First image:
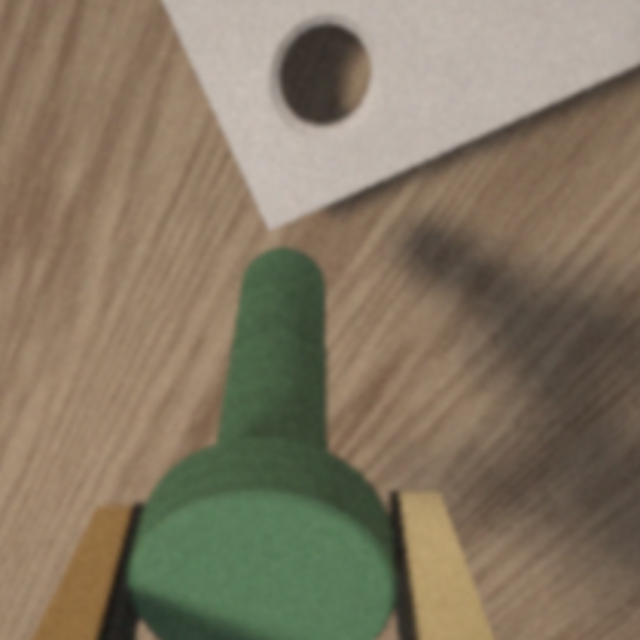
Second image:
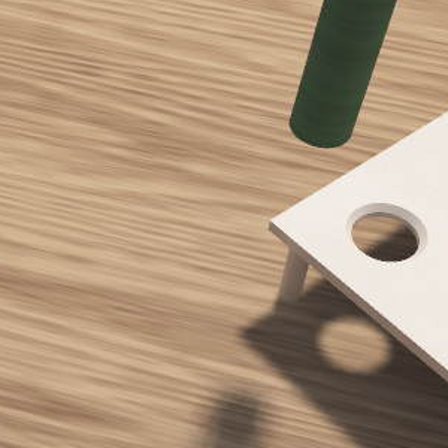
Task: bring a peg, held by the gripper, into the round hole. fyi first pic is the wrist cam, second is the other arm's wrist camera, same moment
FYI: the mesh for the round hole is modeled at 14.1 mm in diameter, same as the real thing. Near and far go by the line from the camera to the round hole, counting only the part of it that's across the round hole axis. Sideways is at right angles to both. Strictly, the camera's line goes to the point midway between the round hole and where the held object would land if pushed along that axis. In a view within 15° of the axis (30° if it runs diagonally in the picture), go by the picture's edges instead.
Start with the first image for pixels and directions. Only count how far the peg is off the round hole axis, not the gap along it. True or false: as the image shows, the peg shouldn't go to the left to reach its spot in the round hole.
True

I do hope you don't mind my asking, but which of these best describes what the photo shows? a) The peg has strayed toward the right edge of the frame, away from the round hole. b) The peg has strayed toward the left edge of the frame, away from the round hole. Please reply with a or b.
b

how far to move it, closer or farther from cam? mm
closer, 17.9 mm

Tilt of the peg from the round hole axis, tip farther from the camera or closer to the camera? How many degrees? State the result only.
farther, 3 degrees

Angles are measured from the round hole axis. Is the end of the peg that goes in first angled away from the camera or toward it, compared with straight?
away
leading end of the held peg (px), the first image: (283, 289)
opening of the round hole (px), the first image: (325, 80)
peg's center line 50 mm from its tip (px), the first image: (267, 515)
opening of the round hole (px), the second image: (386, 232)
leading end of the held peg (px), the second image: (320, 126)
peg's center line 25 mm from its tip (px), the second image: (352, 23)
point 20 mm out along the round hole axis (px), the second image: (408, 165)
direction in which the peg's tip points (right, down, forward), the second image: [-0.03, 0.67, 0.75]
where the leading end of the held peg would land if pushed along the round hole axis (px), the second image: (295, 227)
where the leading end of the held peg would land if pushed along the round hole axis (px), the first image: (287, 202)
